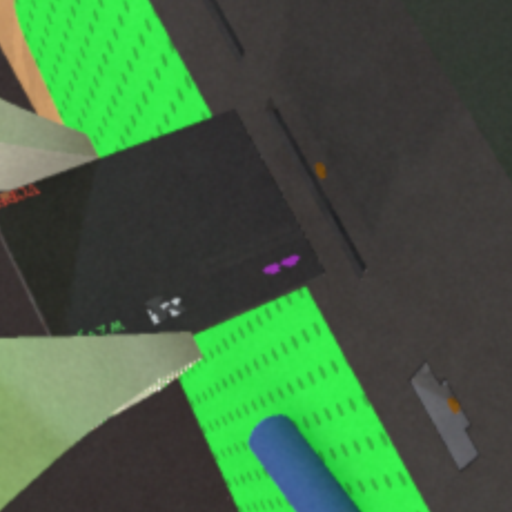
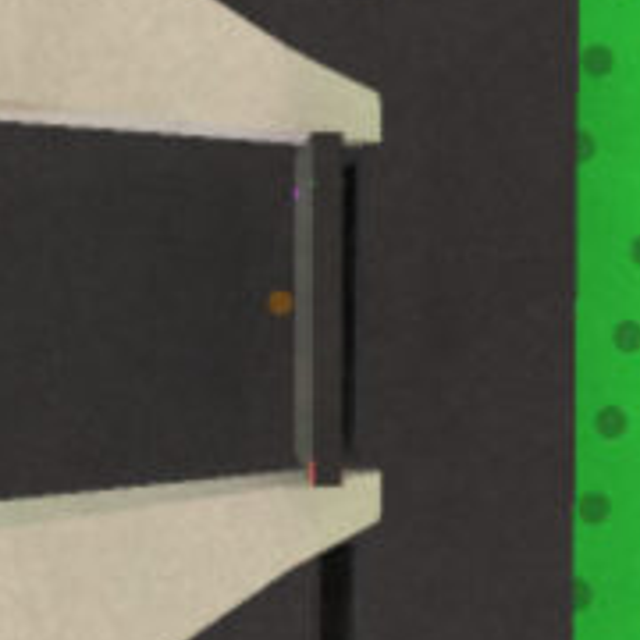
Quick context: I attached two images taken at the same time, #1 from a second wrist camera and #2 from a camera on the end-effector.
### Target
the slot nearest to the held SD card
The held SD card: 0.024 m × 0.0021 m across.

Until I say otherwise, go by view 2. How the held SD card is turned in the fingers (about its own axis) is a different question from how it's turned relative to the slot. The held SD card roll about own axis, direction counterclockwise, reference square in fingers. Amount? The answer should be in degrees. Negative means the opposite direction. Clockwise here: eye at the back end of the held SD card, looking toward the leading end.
0
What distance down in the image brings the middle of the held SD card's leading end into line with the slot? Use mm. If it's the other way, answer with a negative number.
0
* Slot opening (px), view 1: (314,187)
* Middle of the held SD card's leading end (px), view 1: (278,192)
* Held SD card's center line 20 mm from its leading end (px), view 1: (127,253)
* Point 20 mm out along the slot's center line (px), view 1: (169,245)
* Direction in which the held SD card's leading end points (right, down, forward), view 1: [0.84, -0.37, 0.40]
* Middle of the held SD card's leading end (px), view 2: (307,304)
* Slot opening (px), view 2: (339,303)
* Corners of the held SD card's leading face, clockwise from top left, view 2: (294,157), (321,158), (321,450), (294,451)
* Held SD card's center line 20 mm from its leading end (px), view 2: (319,307)
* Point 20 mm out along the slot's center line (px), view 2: (354,305)
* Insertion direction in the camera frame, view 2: [-0.26, 0.00, 0.97]
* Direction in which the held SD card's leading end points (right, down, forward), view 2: [-0.26, 0.00, 0.97]
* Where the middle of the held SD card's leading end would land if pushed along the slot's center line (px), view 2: (305,304)
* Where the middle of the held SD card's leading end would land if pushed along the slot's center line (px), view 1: (318,176)
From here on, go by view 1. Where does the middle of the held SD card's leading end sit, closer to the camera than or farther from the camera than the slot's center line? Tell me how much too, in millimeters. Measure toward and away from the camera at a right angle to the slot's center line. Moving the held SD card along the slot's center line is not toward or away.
3 mm closer
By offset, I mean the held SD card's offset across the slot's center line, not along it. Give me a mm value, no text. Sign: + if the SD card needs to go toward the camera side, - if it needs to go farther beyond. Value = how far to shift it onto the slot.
-3
